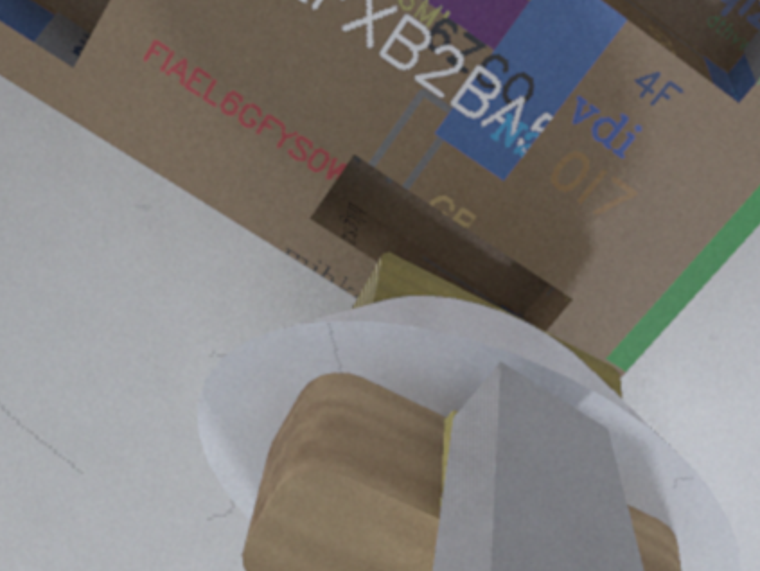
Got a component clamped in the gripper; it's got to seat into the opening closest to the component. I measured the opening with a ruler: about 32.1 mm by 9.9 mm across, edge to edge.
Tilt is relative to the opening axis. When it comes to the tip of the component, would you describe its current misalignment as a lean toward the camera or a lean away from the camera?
Toward
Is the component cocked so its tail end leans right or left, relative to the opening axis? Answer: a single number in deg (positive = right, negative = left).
-1
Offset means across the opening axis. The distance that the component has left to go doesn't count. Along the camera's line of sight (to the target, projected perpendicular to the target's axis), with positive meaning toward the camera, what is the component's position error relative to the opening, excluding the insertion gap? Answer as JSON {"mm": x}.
{"mm": -4.0}
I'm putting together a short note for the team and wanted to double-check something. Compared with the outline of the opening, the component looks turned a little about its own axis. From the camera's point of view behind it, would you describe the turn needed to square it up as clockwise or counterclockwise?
Clockwise
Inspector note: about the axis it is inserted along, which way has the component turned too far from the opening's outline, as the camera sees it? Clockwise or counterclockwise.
counterclockwise
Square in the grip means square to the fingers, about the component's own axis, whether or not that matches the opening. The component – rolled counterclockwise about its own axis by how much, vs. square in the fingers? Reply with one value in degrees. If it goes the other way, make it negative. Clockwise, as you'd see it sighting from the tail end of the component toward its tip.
6
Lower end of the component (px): (485, 338)
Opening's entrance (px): (443, 259)
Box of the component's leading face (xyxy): [355, 252, 613, 418]
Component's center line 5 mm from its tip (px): (484, 360)
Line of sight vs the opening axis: 26 degrees
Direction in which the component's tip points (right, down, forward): [0.06, -0.62, 0.78]
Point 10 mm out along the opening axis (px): (440, 298)
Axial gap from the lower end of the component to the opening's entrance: 11.9 mm
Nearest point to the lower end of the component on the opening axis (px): (440, 305)
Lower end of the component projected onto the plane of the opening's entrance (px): (486, 290)
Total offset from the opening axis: 6.7 mm
